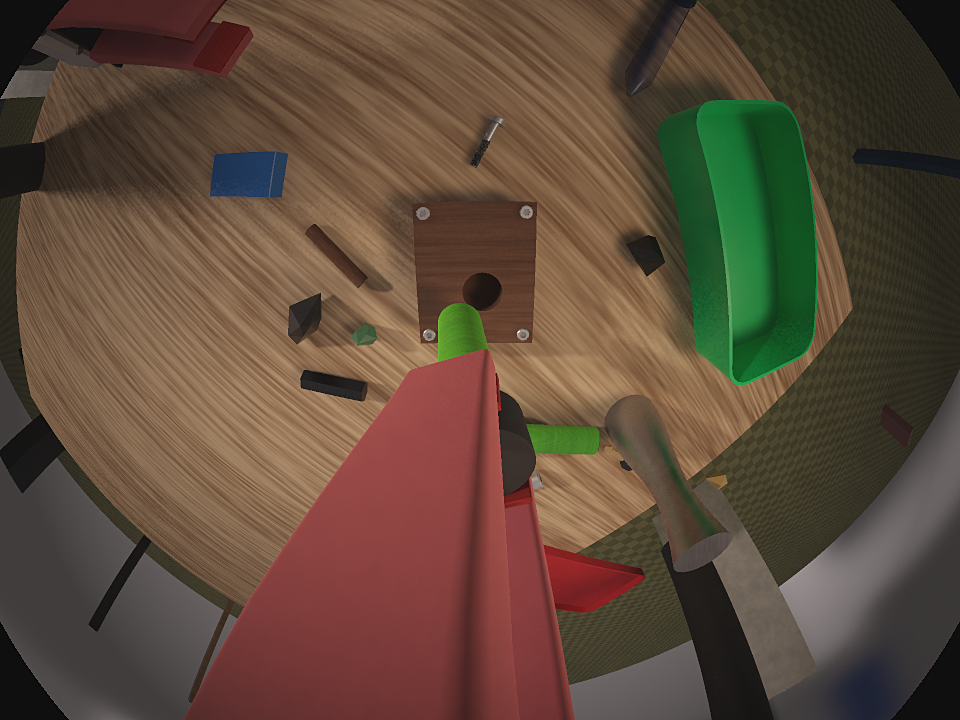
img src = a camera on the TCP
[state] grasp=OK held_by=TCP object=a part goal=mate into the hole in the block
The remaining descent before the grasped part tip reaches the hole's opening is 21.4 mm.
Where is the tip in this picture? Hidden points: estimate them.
x=459, y=321
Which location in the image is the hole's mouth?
x=482, y=292
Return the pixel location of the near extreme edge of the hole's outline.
x=484, y=272
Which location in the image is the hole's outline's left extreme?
x=462, y=289
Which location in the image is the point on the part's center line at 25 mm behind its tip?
x=462, y=347
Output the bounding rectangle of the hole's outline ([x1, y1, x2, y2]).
[462, 272, 502, 311]
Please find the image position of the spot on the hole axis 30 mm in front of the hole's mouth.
x=482, y=308
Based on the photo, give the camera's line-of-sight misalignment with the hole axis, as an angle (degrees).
13.8°
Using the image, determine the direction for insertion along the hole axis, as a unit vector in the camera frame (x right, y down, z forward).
[0.01, -0.43, 0.90]
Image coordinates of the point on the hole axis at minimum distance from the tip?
x=482, y=303
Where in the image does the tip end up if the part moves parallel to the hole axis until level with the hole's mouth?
x=461, y=308
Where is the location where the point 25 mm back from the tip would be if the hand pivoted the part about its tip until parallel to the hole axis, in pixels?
x=455, y=341
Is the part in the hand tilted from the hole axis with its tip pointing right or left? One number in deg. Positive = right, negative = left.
-7.5
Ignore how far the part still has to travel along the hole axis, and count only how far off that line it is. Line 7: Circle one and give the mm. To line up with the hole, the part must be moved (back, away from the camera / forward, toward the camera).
Forward, toward the camera, 10.5 mm
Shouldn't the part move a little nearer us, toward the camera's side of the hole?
Yes
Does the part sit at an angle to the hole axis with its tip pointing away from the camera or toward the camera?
Toward
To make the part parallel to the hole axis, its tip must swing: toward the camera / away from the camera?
Away
